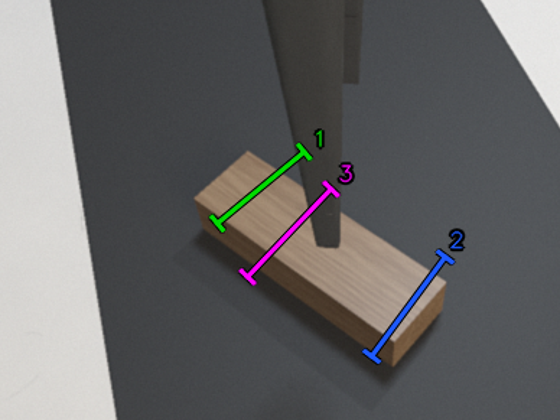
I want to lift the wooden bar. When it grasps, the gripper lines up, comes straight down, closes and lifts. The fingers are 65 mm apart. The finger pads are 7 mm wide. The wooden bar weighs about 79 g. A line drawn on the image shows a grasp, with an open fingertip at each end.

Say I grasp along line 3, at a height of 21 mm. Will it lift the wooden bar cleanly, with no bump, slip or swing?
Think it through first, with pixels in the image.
Open fingertips: (247, 276) and (331, 189)
Way in: clear.
The fingers overlap it by 5 mm from their tips.
Width at the pads: 39 mm
Once gripped, the pads press on it head-on.
Weight: about 79 g
Center of mass: (316, 253), 15 mm horizontally from the middle of where it's gripped
The pads can hold that.
Answer: Yes
